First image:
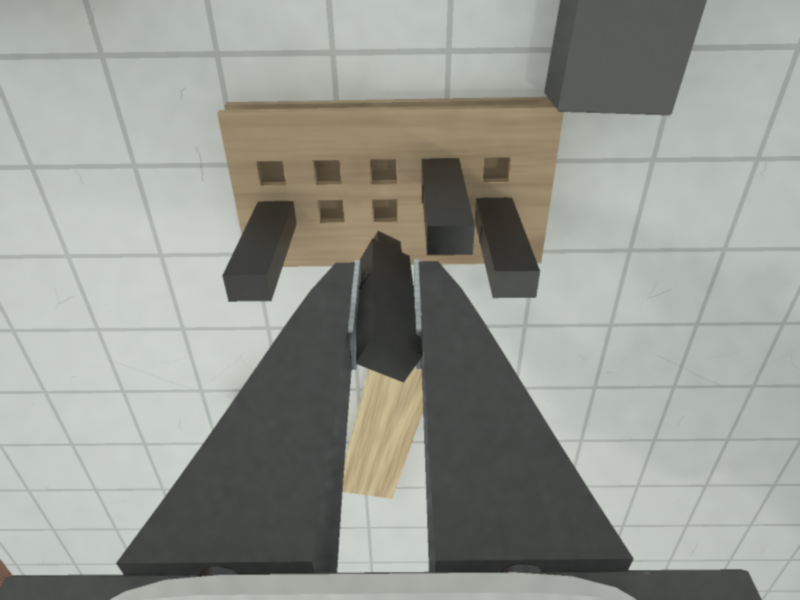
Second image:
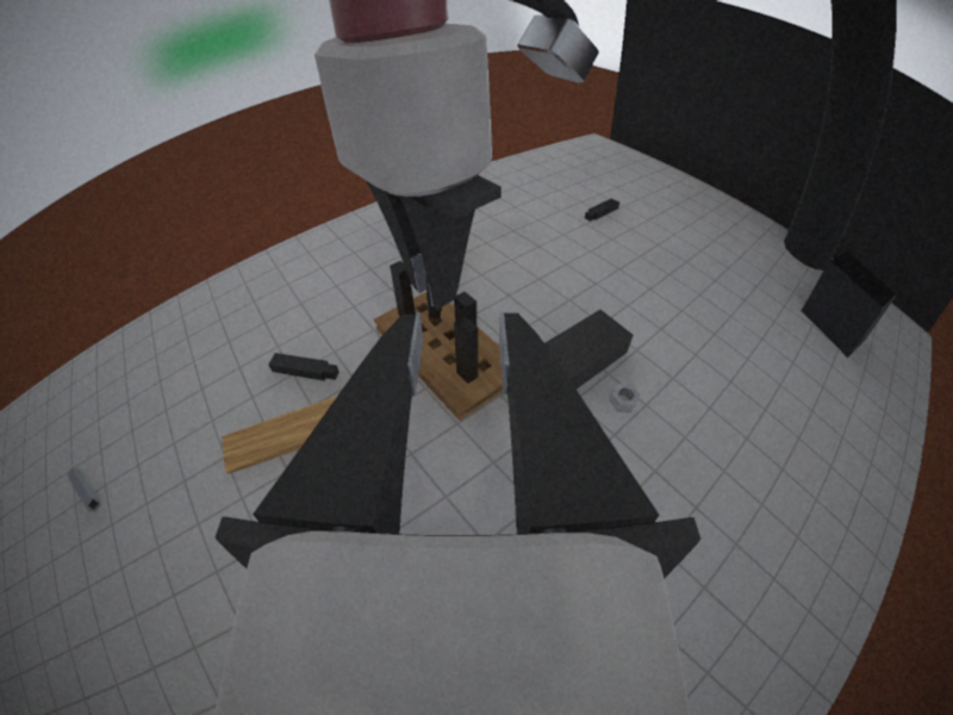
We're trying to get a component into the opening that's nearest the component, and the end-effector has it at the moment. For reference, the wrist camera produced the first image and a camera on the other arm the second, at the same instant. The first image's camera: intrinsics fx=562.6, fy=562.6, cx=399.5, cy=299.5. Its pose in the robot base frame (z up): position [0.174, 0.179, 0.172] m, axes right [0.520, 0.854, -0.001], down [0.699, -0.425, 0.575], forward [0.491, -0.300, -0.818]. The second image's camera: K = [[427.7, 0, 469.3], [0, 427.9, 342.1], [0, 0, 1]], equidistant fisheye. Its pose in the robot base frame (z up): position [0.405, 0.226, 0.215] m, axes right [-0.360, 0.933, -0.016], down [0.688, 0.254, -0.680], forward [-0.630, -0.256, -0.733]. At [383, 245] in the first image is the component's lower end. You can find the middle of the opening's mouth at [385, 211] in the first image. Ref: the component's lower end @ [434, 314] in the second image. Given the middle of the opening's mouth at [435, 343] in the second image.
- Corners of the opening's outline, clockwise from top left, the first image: [372, 199], [397, 199], [397, 221], [373, 222]
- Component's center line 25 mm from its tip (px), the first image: [385, 292]
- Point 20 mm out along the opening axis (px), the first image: [383, 242]
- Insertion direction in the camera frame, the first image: [0.00, -0.58, 0.82]
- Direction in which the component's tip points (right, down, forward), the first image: [-0.05, -0.54, 0.84]
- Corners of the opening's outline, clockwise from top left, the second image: [426, 342], [436, 337], [443, 344], [433, 349]
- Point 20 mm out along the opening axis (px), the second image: [432, 321]
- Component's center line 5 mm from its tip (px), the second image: [434, 308]
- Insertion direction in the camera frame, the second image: [0.02, 0.68, 0.73]
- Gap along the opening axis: 25 mm
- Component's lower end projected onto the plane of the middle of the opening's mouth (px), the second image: [437, 342]
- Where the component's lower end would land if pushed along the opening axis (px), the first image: [385, 206]
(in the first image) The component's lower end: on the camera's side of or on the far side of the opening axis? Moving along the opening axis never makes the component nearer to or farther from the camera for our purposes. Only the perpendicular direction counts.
Camera's side
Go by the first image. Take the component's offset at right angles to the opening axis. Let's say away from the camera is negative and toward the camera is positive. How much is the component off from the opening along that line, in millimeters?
+2 mm
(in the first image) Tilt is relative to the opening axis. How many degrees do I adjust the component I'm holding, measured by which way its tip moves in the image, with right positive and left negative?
3°
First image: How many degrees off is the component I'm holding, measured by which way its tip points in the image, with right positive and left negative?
-3°
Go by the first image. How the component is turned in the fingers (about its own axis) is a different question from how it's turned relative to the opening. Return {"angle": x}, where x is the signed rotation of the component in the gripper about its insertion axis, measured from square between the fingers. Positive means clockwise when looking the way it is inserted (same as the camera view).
{"angle": 30}
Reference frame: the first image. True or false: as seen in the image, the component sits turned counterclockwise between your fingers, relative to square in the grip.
False
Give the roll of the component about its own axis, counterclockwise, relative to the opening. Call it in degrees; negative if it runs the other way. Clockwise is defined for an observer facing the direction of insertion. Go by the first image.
-30
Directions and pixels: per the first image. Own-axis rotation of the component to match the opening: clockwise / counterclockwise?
Counterclockwise
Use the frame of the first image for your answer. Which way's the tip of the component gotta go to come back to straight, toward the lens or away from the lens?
Toward
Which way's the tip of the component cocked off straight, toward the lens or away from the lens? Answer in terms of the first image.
Away
